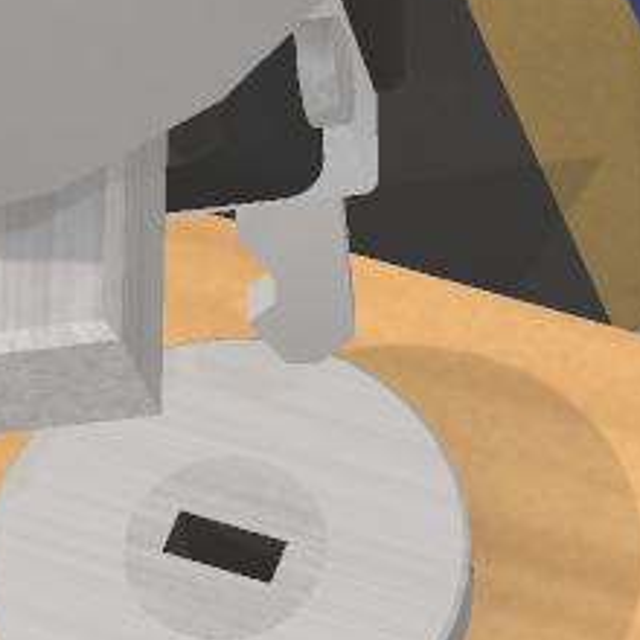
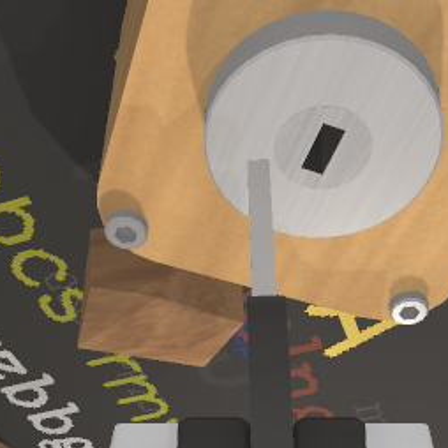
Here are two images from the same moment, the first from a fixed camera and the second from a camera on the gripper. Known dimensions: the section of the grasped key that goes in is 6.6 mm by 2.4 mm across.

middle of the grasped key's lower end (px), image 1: [303, 345]
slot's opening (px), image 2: [323, 149]
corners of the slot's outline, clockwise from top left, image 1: [179, 510], [288, 542], [270, 584], [161, 551]
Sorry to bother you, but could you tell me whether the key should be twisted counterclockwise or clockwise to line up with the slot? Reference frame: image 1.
Clockwise
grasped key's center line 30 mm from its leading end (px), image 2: [266, 368]
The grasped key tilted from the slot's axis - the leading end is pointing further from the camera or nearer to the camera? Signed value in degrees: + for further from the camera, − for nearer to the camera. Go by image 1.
2.2
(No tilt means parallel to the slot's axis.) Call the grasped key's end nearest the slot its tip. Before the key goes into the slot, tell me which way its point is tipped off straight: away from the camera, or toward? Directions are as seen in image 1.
Away
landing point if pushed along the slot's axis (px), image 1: [316, 427]
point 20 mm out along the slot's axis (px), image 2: [328, 263]
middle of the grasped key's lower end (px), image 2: [258, 167]
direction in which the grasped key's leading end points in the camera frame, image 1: [-0.01, 0.52, 0.86]
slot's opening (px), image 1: [224, 547]
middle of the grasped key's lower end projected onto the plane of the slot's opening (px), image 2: [258, 110]
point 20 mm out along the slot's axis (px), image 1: [191, 391]
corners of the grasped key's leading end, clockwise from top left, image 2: [247, 160], [268, 159], [268, 174], [247, 174]
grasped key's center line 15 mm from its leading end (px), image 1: [287, 224]
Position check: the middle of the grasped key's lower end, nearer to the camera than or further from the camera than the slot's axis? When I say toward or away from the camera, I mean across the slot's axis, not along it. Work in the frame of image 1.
further
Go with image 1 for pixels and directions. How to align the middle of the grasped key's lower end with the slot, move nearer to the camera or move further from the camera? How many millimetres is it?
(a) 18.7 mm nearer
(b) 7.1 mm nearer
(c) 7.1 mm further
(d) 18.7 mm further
b
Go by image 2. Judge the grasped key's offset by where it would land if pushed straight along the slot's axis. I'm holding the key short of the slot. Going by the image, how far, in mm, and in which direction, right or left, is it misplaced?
7.9 mm, left
